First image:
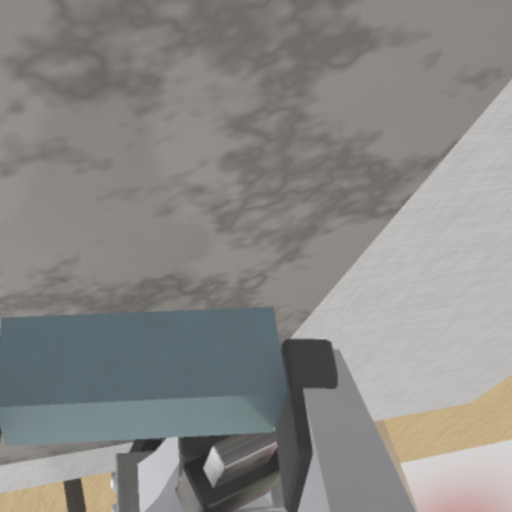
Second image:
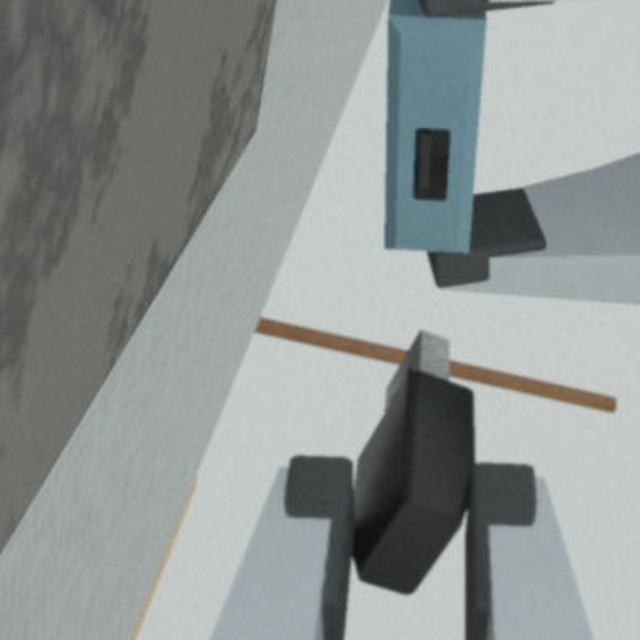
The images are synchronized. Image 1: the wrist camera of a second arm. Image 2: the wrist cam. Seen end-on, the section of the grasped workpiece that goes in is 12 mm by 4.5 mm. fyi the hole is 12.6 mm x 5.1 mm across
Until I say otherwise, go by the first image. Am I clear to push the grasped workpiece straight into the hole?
Not yet. Tilt the grasped workpiece's rear end 3.5° to the right, pivoting on its tip. Roll it 22.2° anticlockwise, as seen from its rear end. Move the grasped workpiece 17 mm to the left and 6 mm nearer to the camera. Then guide it straight in.

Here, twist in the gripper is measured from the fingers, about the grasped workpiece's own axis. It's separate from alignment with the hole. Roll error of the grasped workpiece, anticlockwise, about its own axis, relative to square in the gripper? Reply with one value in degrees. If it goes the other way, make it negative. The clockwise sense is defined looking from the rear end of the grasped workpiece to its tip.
-22.2
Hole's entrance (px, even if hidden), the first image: [154, 400]
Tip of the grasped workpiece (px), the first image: [247, 442]
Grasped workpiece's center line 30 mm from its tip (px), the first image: [220, 495]
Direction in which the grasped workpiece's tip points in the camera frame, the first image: [0.11, -0.65, -0.75]
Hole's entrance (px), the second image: [431, 165]
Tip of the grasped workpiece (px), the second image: [417, 363]
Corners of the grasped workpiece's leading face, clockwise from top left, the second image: [420, 327], [450, 338], [414, 398], [385, 387]
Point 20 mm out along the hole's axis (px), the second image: [428, 251]
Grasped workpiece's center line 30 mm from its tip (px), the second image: [409, 538]
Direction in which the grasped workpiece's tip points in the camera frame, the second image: [0.01, -0.54, 0.84]
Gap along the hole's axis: 23 mm
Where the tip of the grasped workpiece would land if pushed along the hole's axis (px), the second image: [422, 259]
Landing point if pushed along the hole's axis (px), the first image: [264, 390]
